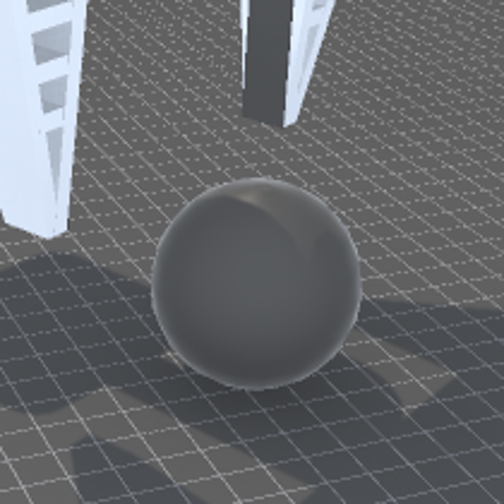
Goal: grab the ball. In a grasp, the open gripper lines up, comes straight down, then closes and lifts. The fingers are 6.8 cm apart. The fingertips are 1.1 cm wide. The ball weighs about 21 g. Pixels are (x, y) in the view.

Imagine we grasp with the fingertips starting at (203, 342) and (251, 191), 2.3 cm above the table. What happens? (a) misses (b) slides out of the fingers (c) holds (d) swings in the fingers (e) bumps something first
c
